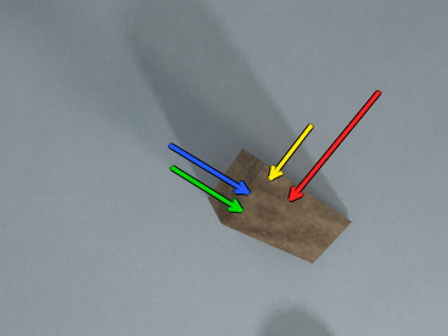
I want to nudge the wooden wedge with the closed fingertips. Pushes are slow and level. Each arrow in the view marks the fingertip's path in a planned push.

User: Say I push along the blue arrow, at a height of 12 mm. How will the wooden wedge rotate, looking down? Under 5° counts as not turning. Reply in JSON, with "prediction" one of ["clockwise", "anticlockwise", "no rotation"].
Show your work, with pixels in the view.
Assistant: The push goes from (170, 145) to (247, 192).
In the view, it goes mostly right.
The center of mass is at (272, 207).
The push's line passes through the center of mass.
Pushing right, through the center of mass, slides it with almost no turn.
Answer: {"prediction": "no rotation"}
